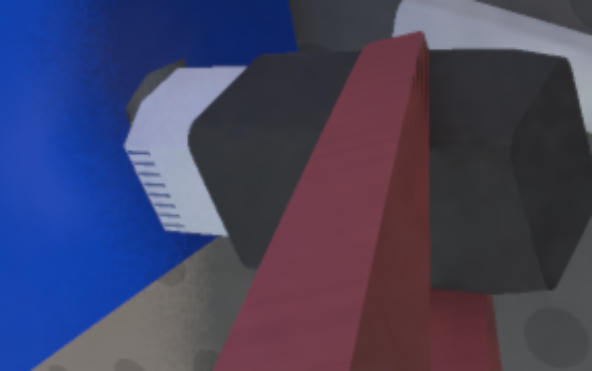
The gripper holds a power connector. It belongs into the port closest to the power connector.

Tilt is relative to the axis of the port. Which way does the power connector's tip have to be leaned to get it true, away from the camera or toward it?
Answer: Toward
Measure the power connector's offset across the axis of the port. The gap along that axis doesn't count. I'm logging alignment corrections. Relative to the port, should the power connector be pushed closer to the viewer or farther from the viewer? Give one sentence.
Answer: It should be pushed farther from the viewer.
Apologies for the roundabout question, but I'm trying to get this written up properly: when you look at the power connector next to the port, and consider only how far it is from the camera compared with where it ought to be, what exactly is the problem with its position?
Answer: It's too close to the camera
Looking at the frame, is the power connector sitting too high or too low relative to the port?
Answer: Too low
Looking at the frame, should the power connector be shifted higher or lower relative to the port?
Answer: Higher
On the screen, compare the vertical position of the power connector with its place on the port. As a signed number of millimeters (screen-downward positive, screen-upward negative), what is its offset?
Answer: +2.6 mm
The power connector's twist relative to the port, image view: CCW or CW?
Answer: CCW
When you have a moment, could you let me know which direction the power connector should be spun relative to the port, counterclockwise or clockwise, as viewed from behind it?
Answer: Clockwise
